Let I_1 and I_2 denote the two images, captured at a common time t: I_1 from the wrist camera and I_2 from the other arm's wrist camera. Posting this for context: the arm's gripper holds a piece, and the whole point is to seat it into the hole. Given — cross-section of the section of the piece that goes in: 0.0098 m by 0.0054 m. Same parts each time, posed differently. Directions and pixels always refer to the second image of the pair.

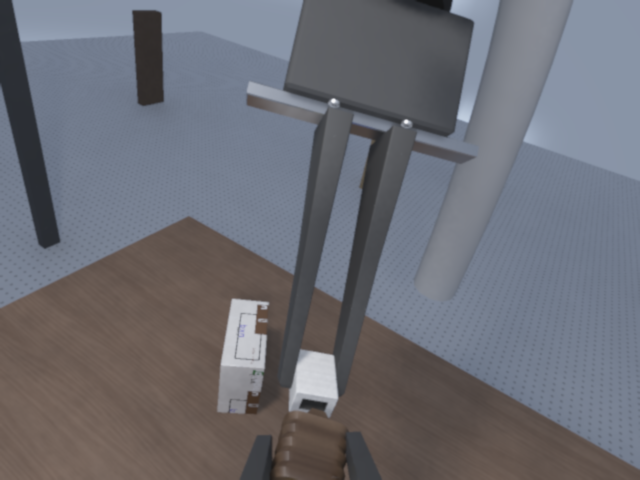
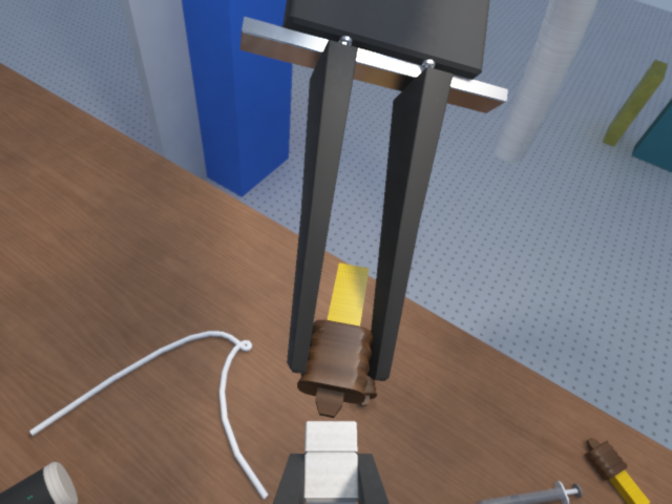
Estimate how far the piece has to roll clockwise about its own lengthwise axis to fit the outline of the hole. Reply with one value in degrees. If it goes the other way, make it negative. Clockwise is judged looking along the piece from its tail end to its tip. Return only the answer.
2
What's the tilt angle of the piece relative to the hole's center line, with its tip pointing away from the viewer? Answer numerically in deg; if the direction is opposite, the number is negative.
-1
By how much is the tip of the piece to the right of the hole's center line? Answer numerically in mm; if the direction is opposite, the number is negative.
-1.6
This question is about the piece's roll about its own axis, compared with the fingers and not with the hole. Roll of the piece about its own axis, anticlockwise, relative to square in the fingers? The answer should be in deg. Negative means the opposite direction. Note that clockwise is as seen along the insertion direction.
-15
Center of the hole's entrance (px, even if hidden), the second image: (331, 425)
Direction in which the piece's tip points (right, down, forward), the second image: [-0.18, 0.80, -0.57]
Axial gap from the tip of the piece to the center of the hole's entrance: 3.3 mm

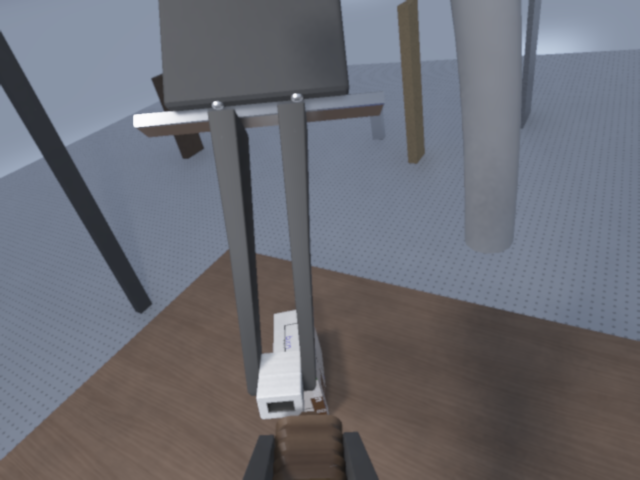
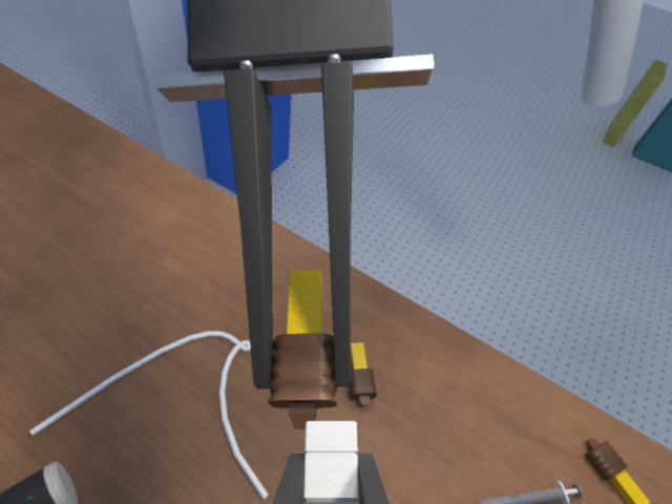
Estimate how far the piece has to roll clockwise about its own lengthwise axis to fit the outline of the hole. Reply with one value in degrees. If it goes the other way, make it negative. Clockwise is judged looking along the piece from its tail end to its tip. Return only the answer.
-4
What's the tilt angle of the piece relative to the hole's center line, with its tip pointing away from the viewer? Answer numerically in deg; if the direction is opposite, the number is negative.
5
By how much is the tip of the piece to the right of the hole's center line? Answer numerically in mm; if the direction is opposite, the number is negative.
-10.3
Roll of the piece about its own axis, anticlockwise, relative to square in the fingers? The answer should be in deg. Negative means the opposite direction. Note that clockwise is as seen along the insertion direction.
0
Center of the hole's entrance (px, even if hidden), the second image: (331, 425)
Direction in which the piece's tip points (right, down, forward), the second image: [0.00, 0.87, -0.49]
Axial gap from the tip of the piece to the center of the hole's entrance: 0.3 mm

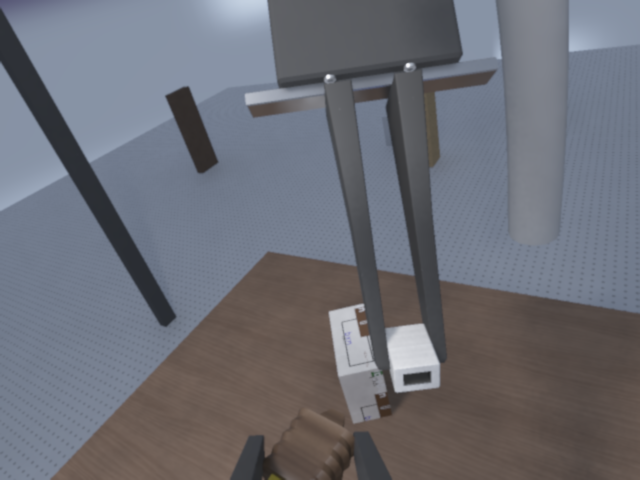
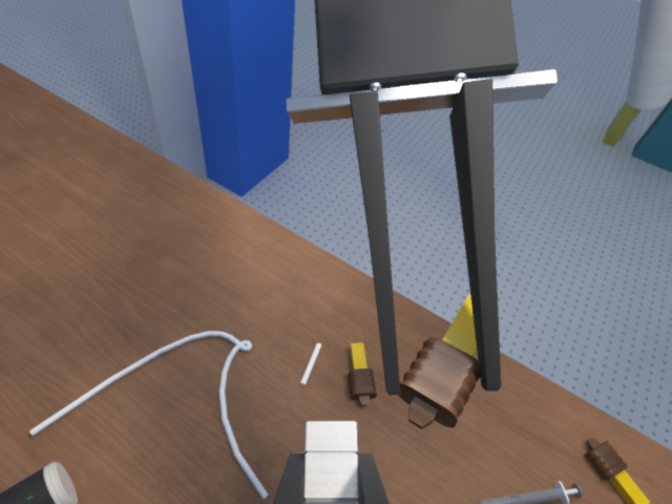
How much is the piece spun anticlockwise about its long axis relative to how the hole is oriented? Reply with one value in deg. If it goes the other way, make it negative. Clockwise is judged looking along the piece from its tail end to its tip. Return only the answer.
-5
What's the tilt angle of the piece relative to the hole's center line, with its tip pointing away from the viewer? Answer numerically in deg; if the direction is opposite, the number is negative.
-7
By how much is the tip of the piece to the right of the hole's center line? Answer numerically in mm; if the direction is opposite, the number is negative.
30.6
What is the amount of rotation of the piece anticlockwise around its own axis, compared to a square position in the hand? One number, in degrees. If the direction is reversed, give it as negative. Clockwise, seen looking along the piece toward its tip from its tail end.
5
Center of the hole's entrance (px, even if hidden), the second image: (331, 425)
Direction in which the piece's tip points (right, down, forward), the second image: [-0.57, 0.65, -0.50]
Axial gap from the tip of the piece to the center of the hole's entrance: 3.0 mm

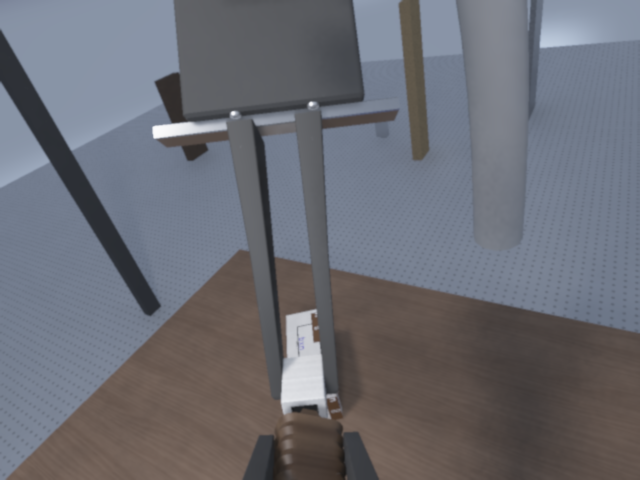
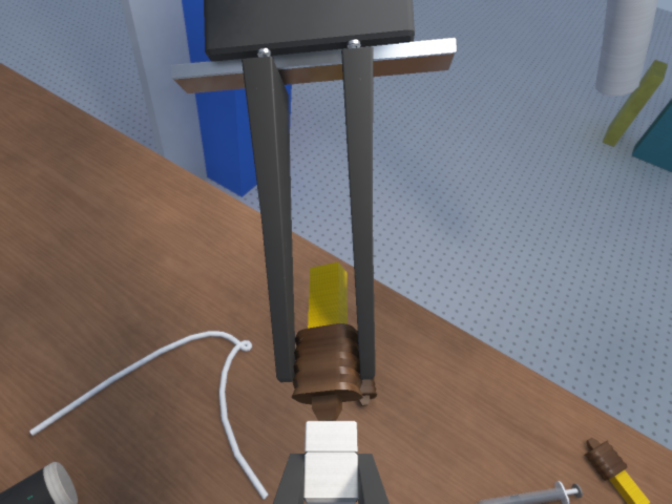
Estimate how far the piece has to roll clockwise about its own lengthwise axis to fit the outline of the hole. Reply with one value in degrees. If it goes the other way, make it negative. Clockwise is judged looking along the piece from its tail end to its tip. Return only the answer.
-23
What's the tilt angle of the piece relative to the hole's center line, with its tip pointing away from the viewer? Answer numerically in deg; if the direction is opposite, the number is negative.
2
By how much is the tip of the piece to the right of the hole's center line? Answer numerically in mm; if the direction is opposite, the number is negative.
-1.5
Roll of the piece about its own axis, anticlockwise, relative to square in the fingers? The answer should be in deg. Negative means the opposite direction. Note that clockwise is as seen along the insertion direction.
-17
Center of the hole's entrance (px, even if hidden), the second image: (331, 425)
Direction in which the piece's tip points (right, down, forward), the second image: [-0.01, 0.84, -0.54]
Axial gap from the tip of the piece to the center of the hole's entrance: 1.3 mm
